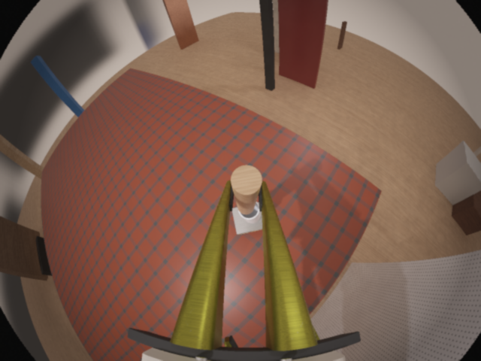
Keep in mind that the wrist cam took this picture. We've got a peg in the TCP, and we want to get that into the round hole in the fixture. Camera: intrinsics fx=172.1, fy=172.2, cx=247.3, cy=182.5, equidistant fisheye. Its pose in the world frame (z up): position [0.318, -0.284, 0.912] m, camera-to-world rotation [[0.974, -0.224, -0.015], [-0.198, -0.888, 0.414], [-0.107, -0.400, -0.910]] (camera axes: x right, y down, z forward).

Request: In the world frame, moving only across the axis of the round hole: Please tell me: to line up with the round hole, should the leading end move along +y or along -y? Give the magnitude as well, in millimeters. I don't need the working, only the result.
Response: 0.0 mm
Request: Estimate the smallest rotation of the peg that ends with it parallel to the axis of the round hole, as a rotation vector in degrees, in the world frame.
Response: [-1, -6, -1]
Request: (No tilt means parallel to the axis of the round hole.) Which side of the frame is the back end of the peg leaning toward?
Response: Right
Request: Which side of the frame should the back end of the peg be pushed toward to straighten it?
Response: Left
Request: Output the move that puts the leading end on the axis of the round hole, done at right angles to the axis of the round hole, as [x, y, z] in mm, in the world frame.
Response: [1.6, 0.0, 0.0]
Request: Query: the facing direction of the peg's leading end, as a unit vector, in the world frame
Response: [-0.10, 0.12, -0.99]
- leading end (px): [245, 206]
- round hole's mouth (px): [248, 208]
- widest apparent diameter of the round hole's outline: 19 px
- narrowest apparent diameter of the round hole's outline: 18 px
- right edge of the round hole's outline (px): [258, 208]
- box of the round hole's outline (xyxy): [239, 199, 258, 218]
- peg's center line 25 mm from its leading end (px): [246, 201]
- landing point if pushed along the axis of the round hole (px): [247, 209]
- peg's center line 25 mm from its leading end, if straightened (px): [243, 201]
